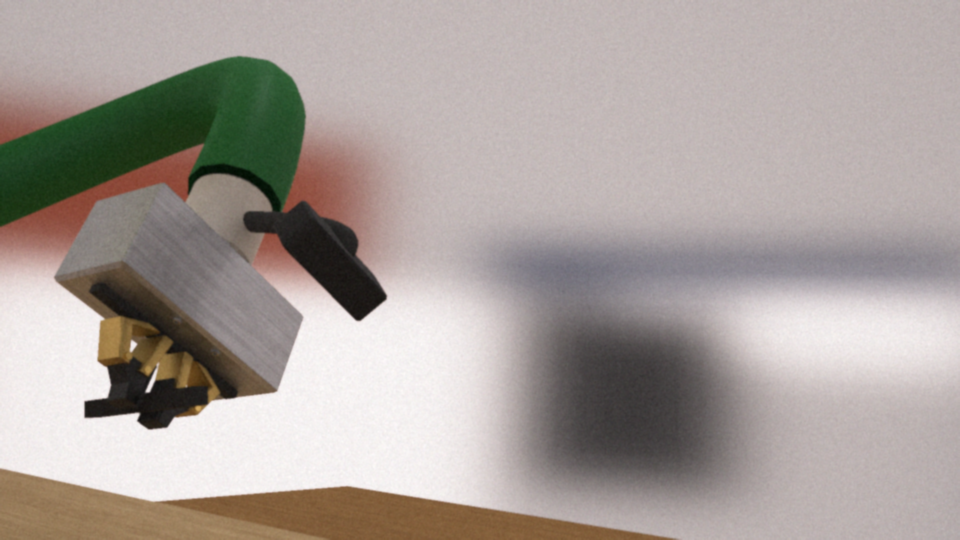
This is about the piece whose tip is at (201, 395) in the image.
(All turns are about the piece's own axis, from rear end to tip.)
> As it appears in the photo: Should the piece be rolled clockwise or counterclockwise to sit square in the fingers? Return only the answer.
clockwise
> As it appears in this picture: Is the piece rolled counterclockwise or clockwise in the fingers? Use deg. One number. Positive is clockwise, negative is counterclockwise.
-30.0
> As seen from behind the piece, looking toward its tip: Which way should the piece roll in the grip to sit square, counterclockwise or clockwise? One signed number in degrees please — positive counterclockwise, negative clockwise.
+30.0
